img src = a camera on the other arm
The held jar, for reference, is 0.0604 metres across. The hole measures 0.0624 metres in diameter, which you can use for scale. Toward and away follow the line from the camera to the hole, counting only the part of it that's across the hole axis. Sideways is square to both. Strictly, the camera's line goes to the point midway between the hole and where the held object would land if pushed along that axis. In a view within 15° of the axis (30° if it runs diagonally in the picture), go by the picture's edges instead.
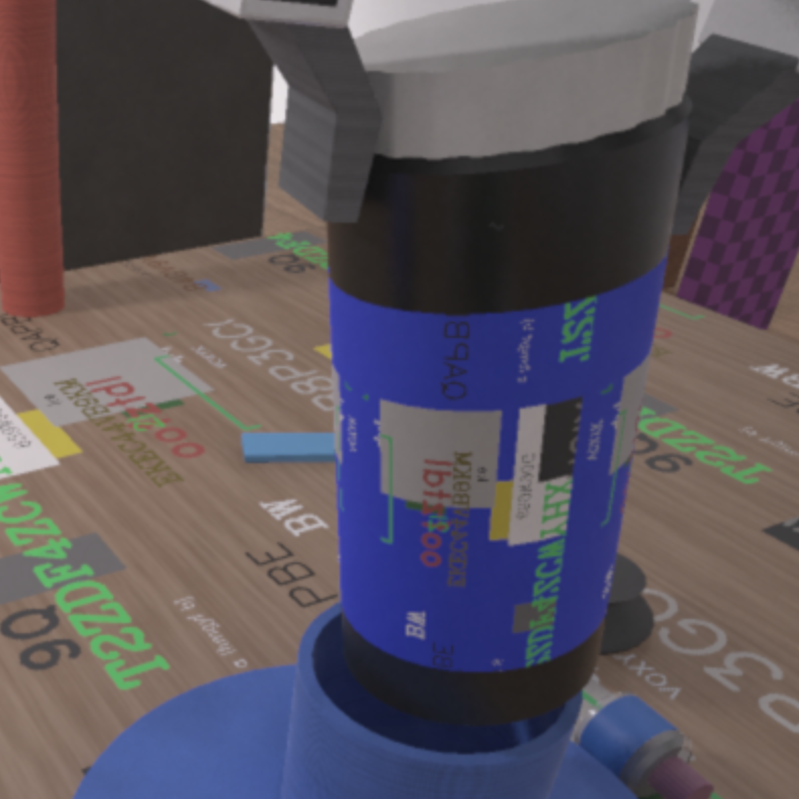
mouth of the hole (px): (436, 667)
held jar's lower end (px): (465, 648)
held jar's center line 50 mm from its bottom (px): (476, 472)
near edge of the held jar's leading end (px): (449, 724)
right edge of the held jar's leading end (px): (588, 662)
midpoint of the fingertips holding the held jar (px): (487, 210)
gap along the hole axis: 4 mm
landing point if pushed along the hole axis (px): (462, 661)
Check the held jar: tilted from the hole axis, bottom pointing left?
no
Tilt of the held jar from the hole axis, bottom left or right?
right
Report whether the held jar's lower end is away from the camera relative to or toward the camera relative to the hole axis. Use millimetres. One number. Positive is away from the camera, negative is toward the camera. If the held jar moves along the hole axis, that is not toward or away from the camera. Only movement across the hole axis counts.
4
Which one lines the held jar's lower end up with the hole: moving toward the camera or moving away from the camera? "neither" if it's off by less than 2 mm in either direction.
toward
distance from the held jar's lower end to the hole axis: 7 mm
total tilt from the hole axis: 8.4 degrees
